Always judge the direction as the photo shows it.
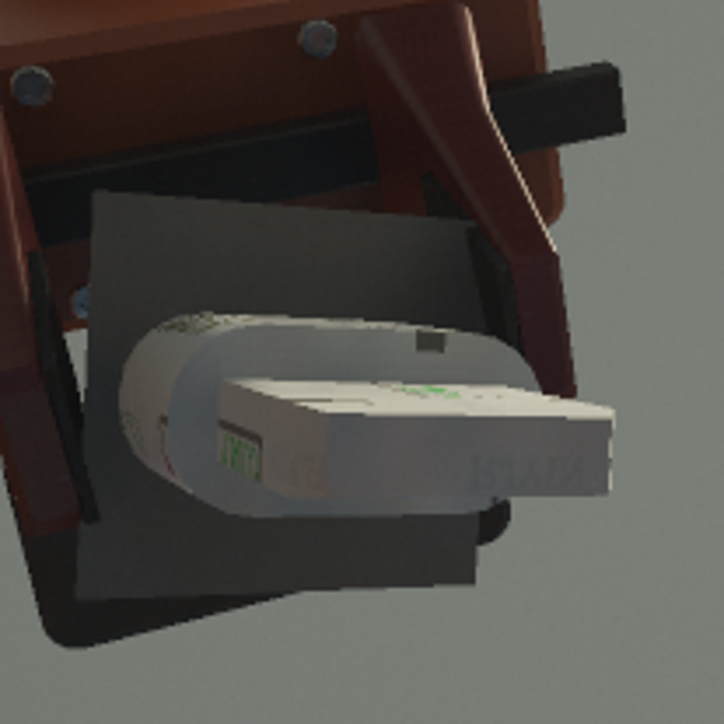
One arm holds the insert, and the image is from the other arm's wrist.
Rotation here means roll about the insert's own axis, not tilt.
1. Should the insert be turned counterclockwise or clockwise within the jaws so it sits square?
Counterclockwise
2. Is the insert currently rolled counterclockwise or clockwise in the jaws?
Clockwise
